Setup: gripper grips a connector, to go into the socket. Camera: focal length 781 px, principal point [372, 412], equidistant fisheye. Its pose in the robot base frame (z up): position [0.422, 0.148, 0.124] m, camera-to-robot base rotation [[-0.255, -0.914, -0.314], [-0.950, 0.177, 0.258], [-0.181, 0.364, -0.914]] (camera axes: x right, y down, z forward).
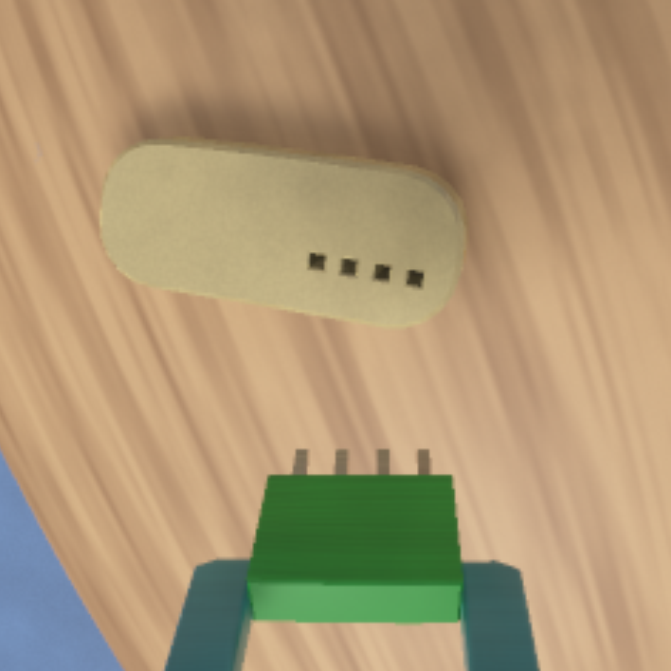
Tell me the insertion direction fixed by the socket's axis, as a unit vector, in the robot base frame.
[0.00, 0.00, -1.00]

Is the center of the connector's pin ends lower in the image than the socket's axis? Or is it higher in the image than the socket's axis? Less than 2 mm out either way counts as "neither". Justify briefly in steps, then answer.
Leading end at [362, 453], socket at [365, 270]
Gap along the axis ≈ 26.1 mm
Pushed straight in, it lands at [394, 385]
Its miss has a component of 113.9 px down in the image
Scale that way ≈ 6.27 px/mm
Offset = 113.9 / 6.27 = 18.2 mm
Answer: Lower

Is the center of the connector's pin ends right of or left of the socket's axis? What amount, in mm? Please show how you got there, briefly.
Leading end at [362, 453], socket at [365, 270]
Gap along the axis ≈ 26.1 mm
Pushed straight in, it lands at [394, 385]
Its miss has a component of 29.8 px right
Scale that way ≈ 6.43 px/mm
Offset = 29.8 / 6.43 = 4.6 mm
Answer: Right, 4.6 mm

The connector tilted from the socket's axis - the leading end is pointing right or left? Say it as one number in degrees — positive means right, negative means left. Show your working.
Leading end at [362, 453]
20 mm back along its center line: [357, 562]
If it were straight, that would be at [325, 533]
The difference has a component of 29.6 px right
At about 9.38 px/mm, that's 29.6 / 9.38 = 3.2 mm
Its tail end leans asin(3.2 / 20) = 9° that way, so its leading end points left
Answer: -9

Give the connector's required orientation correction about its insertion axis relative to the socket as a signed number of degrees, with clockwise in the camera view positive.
7°

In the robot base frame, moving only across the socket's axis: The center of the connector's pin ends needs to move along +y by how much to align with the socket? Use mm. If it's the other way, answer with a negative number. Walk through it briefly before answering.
Move right ≈ -4.6 mm, along [-0.26, -0.97, 0.00]
Move down in the image ≈ -18.2 mm, along [-0.97, 0.26, 0.00]
y: -4.6 × -0.97 + -18.2 × 0.26 = -0.3 mm
Answer: -0.3

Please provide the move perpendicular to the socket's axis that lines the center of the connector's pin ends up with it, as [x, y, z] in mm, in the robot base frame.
[18.7, -0.2, 0.0]

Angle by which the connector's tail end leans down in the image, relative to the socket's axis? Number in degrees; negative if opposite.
10

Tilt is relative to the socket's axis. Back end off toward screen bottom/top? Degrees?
Toward screen bottom, 10°

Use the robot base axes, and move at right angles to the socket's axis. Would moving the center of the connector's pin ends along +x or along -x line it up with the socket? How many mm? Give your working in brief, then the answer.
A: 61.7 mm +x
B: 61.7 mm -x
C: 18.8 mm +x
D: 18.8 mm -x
Move right ≈ -4.6 mm, along [-0.26, -0.97, 0.00]
Move down in the image ≈ -18.2 mm, along [-0.97, 0.26, 0.00]
x: -4.6 × -0.26 + -18.2 × -0.97 = 18.8 mm
Answer: C

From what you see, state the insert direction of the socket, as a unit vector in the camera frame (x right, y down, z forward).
[0.18, -0.36, 0.91]

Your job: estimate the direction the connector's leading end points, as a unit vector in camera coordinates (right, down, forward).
[0.02, -0.53, 0.85]

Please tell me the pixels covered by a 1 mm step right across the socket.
6.5

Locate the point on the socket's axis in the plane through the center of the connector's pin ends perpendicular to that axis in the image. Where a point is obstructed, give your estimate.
[324, 312]
